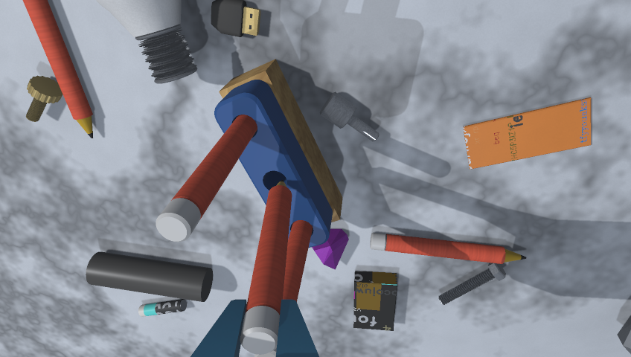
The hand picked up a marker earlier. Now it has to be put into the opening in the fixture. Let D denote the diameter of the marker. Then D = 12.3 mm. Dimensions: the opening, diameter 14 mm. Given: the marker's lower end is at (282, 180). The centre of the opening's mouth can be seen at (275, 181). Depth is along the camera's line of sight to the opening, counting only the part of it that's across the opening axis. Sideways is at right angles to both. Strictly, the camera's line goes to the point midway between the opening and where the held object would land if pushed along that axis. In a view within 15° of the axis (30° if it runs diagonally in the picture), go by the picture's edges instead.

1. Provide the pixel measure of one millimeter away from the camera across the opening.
1.5
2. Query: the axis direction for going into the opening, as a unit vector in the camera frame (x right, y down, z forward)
[0.13, -0.50, 0.86]
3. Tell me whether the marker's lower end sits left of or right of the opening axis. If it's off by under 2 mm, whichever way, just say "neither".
right
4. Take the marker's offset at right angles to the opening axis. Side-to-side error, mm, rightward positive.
4 mm
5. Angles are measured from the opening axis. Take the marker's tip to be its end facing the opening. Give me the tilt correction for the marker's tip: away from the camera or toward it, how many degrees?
Toward the camera, 5°
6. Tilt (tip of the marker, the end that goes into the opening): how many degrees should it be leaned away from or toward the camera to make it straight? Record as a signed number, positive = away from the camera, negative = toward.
-5°
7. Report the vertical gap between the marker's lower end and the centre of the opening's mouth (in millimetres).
0 mm
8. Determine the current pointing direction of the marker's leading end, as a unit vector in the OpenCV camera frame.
[0.00, -0.46, 0.89]
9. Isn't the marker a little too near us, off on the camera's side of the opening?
Yes
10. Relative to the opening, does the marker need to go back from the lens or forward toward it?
Back from the lens, 2 mm.
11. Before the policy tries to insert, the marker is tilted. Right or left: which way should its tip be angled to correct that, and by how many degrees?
Right, 6 degrees
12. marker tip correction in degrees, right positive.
6
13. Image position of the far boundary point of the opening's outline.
(271, 191)
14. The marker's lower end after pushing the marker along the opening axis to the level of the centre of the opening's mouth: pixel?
(282, 180)
